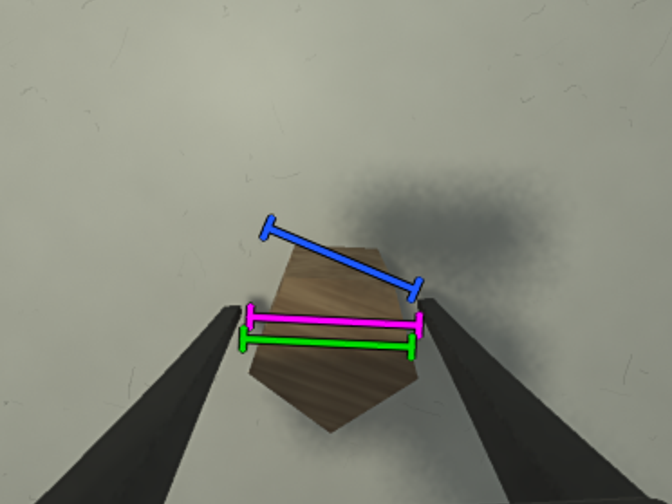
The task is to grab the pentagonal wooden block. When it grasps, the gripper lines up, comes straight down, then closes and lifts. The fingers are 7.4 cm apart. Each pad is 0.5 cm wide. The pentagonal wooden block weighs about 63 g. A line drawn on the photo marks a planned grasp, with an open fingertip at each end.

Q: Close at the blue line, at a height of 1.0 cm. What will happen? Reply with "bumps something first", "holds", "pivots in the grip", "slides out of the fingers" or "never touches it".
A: slides out of the fingers
